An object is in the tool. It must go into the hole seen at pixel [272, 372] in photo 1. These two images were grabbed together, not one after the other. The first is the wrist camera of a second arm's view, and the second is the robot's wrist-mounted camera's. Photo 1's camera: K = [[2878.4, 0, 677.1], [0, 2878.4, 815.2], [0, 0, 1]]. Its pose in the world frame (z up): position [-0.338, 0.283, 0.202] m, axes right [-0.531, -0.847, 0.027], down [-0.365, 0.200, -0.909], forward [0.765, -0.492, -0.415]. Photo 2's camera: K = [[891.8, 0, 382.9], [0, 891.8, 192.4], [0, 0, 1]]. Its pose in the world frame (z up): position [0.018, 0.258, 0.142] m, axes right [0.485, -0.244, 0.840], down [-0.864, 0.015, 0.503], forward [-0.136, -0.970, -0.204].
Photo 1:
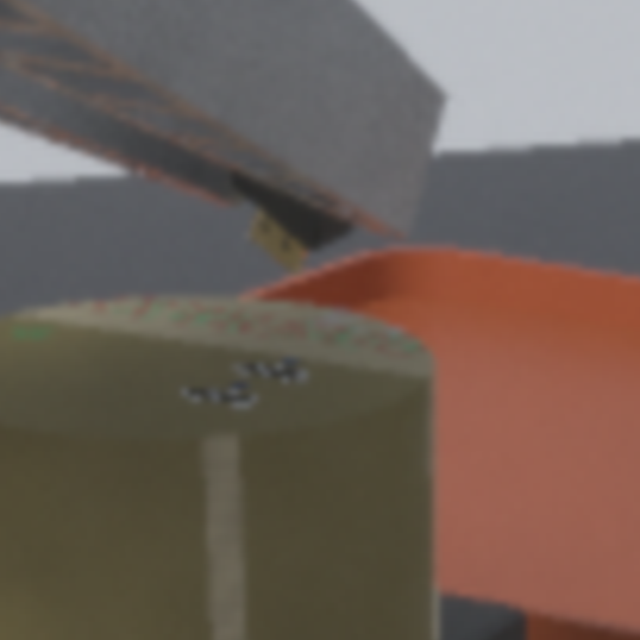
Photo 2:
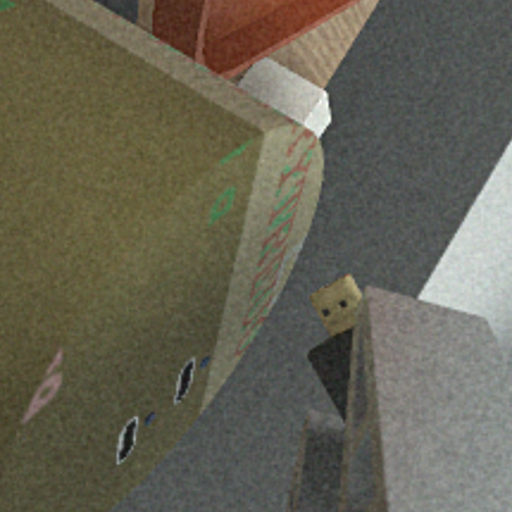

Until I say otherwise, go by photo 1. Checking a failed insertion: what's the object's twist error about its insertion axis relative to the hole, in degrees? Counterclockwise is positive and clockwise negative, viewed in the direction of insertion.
-10°
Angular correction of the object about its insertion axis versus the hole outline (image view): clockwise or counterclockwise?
counterclockwise
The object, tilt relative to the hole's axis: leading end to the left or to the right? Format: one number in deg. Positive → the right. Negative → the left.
-16
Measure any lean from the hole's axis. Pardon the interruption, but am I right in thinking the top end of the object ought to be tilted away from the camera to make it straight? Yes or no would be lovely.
Yes
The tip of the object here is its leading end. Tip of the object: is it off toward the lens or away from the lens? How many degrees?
Away from the lens, 27°
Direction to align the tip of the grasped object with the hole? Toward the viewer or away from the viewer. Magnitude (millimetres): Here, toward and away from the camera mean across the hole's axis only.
toward, 22.0 mm
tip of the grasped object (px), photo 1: (275, 252)
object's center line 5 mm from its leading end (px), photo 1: (285, 221)
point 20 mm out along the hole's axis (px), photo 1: (266, 202)
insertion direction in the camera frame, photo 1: [-0.03, 0.91, 0.42]
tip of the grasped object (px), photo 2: (328, 284)
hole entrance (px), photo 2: (184, 381)
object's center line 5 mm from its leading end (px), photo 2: (345, 315)
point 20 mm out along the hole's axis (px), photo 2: (304, 463)
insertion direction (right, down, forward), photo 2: [-0.84, -0.50, 0.20]
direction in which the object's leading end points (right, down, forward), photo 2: [-0.49, -0.87, 0.04]
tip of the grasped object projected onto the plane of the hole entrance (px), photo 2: (277, 252)
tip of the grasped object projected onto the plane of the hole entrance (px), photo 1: (277, 323)
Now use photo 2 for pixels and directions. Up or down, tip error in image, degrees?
Up 27°
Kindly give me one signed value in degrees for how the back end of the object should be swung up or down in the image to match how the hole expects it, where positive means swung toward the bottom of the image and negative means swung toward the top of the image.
-27°
